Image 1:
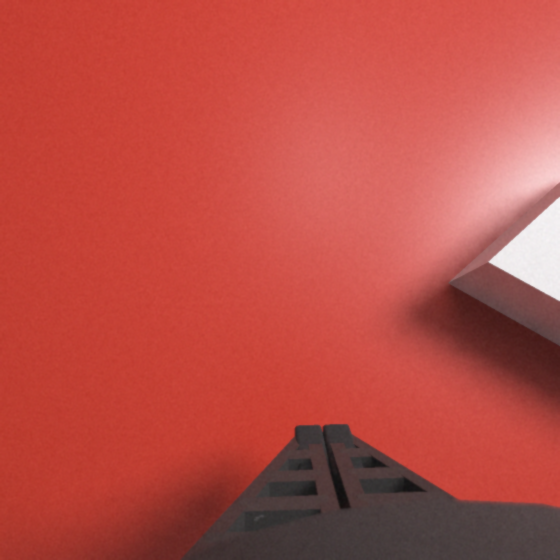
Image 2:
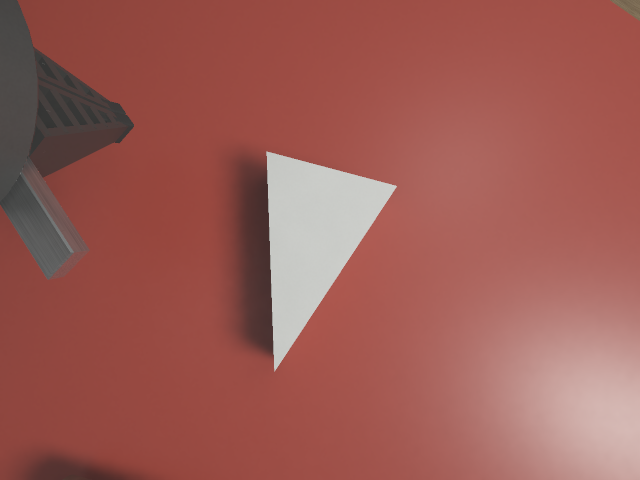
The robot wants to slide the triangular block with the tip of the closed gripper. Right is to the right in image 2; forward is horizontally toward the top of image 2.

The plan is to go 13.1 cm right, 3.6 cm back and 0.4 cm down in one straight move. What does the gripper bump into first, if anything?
The triangular block
